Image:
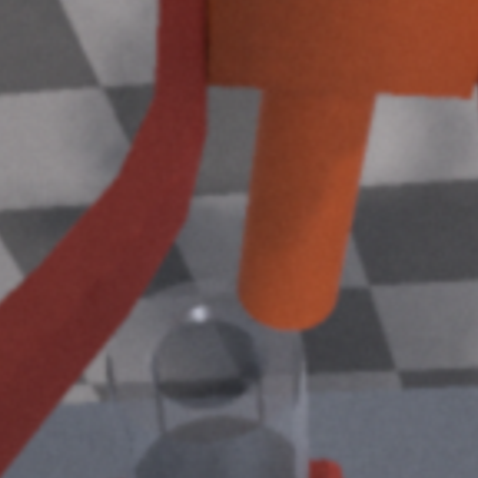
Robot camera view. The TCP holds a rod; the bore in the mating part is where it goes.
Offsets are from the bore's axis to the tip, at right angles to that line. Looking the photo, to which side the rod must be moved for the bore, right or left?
Left

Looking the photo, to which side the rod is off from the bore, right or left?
Right

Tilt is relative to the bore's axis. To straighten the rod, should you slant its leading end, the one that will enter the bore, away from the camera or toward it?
toward

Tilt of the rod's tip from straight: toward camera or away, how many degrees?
Away, 4°

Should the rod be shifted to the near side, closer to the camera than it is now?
No

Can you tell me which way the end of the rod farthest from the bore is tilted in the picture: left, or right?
Right

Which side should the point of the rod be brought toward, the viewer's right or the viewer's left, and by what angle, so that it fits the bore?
The viewer's right, 7°
